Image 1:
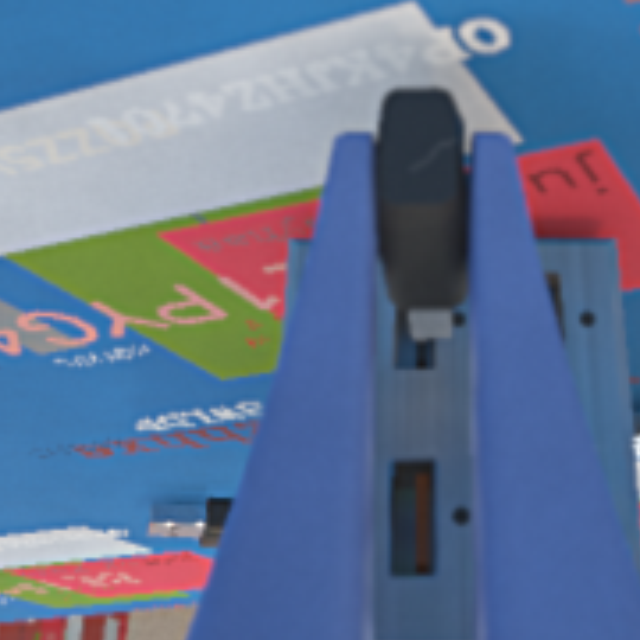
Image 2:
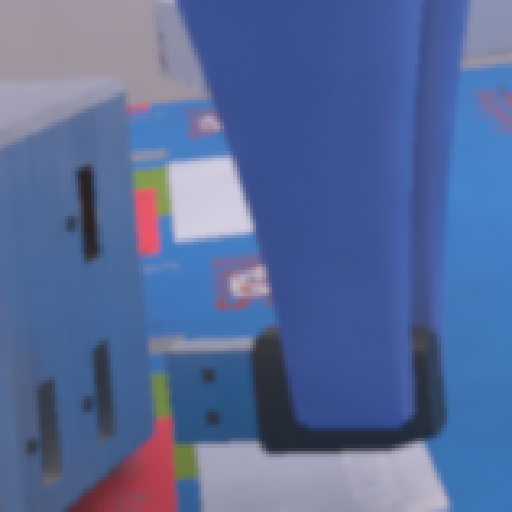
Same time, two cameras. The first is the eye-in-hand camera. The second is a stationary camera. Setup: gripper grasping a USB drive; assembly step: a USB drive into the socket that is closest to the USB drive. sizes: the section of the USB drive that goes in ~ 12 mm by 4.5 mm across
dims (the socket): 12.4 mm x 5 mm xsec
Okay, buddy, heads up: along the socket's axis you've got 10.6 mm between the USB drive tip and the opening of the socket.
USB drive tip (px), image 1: [431, 288]
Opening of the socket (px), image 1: [414, 320]
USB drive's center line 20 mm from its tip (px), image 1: [424, 212]
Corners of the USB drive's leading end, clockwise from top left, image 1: [412, 240], [451, 239], [452, 339], [411, 339]
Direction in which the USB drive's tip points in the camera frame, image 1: [0.04, 0.52, 0.86]
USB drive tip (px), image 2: [174, 392]
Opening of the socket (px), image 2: [104, 391]
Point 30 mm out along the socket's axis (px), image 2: [324, 390]
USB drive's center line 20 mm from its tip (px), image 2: [325, 387]
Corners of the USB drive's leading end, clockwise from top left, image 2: [162, 351], [175, 340], [185, 433], [172, 446]
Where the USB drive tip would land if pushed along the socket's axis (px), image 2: [96, 393]
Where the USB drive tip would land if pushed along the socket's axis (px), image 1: [431, 323]
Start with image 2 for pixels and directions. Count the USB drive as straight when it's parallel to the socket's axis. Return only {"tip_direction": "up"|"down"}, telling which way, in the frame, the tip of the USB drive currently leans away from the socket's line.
{"tip_direction": "down"}
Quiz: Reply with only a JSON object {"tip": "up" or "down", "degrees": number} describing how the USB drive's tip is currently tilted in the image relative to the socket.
{"tip": "down", "degrees": 2}
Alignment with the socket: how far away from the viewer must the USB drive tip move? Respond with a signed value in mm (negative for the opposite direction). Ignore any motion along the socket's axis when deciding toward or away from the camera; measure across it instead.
2.1
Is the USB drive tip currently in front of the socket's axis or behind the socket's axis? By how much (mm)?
In front, 2.1 mm
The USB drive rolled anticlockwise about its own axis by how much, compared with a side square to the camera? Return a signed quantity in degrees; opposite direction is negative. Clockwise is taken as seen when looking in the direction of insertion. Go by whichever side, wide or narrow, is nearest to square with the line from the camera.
17
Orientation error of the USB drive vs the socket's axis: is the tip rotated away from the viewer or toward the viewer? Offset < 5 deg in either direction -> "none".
none
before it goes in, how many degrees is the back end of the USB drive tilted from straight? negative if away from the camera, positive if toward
-2°
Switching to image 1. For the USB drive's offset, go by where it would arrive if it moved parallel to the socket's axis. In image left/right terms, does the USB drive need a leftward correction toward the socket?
Yes
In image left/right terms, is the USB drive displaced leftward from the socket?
No
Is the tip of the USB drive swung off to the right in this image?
Yes.
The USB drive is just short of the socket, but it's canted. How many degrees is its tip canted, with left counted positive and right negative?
-2°
